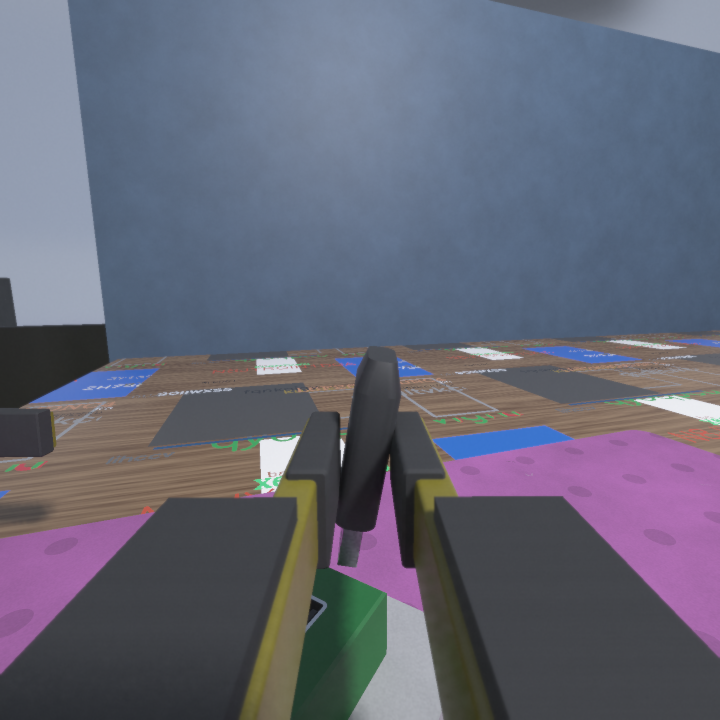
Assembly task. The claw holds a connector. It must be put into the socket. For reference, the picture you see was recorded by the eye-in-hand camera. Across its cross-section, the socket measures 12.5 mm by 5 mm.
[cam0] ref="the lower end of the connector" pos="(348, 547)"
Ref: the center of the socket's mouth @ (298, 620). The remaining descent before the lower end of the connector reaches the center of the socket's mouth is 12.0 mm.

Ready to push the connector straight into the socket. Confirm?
No. Swing the connector's top 8.6° to the left and 7.3° further from the camera, pivoting on its leading end. Roll it 31.1° clockwise, as seen from its top. Move the connector 12 mm to the left and 7 mm nearer to the camera. Then push it straight in.
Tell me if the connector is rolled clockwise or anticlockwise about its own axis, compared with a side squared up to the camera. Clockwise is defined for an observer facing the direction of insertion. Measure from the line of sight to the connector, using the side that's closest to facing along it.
Anticlockwise
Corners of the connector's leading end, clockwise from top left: (340, 528), (357, 530), (356, 568), (336, 566)
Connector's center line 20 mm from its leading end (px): (360, 475)
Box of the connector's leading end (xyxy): [336, 528, 357, 568]
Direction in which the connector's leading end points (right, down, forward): [-0.16, 0.95, 0.26]
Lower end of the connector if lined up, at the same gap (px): (296, 572)
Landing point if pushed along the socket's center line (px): (348, 591)
